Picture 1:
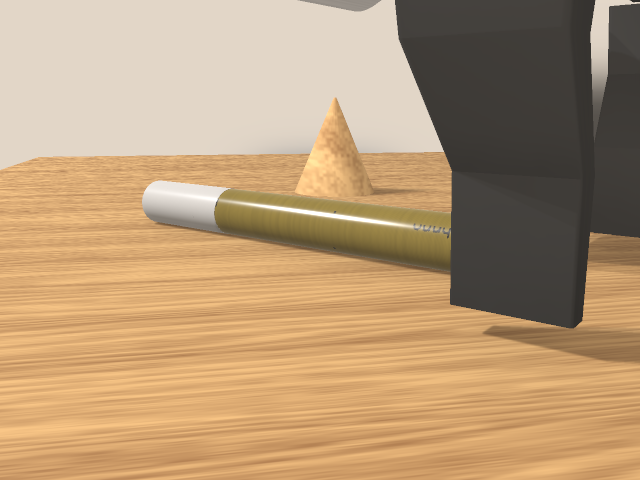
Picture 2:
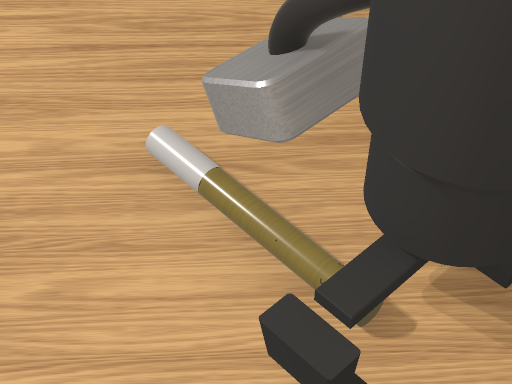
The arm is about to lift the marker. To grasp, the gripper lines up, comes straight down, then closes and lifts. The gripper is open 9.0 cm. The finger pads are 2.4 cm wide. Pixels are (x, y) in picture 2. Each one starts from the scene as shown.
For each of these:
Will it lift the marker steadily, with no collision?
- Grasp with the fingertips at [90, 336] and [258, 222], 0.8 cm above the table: No
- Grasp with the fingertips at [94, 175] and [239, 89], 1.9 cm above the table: No
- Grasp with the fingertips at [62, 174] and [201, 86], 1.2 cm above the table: No
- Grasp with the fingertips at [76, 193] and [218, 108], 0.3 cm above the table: Yes
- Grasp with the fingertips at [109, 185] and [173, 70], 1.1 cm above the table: No
